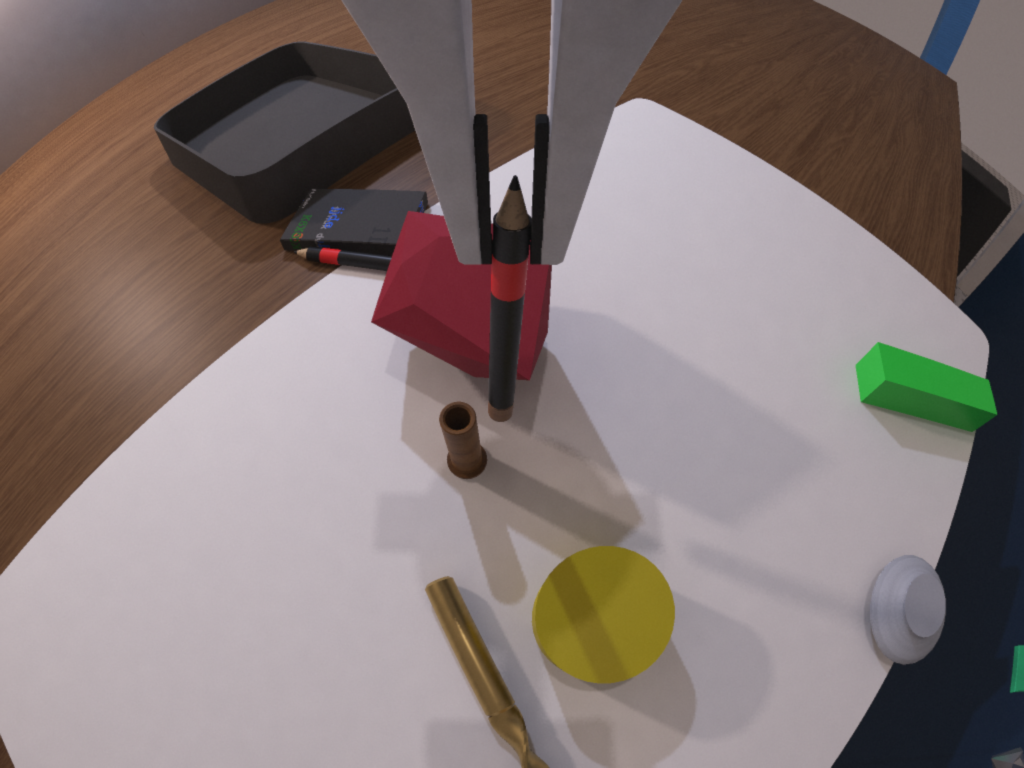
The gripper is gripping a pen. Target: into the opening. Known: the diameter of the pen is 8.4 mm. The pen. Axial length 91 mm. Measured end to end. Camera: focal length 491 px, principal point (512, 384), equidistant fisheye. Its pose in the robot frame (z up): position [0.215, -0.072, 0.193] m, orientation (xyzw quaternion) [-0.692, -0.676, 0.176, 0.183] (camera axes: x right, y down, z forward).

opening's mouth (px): (457, 417)
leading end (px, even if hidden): (500, 412)
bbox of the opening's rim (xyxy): [444, 406, 470, 429]
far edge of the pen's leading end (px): (499, 405)
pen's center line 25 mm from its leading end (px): (503, 369)
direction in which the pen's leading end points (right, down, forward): [-0.05, 0.56, 0.83]
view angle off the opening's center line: 26°
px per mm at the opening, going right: 2.9
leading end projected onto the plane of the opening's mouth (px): (500, 415)
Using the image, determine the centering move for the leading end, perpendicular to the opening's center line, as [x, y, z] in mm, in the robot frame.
[0.7, -14.7, 0.0]
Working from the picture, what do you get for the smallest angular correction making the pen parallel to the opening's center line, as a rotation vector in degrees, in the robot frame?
[3, 5, 0]
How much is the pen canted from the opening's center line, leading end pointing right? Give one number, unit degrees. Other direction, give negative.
-3
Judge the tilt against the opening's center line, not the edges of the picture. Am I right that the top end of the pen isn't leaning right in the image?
No
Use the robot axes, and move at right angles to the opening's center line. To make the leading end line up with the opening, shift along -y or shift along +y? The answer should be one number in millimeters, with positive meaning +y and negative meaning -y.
-14.7
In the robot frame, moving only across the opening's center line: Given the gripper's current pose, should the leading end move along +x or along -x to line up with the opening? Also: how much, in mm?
0.7 mm +x
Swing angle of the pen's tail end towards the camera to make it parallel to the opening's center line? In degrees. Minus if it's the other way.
4
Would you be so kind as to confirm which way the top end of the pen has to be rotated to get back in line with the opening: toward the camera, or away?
Toward
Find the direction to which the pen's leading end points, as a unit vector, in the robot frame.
[0.08, -0.05, -1.00]
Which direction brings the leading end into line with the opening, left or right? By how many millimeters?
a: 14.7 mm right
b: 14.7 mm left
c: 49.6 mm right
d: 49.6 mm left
b
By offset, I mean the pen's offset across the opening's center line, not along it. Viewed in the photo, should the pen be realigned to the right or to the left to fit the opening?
Left
